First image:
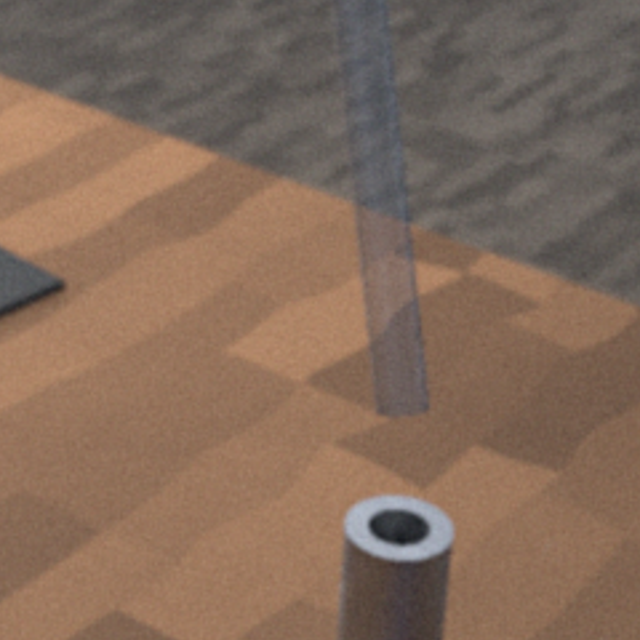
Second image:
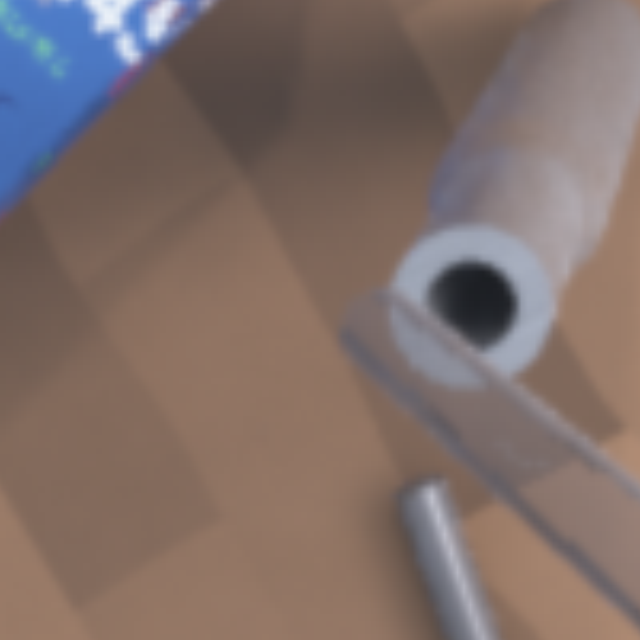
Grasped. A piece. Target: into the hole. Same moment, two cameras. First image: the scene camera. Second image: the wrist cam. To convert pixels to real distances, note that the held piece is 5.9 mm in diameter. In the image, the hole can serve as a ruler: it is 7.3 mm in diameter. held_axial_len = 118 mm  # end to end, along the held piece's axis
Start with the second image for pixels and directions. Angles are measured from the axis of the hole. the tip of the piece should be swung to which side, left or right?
right
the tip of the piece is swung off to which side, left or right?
left
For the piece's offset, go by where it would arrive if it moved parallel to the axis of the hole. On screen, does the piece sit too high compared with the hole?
Yes
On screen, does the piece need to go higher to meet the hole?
No
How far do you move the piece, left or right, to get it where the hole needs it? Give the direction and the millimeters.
4.2 mm right
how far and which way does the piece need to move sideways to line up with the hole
4.2 mm right
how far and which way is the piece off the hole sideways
4.2 mm left
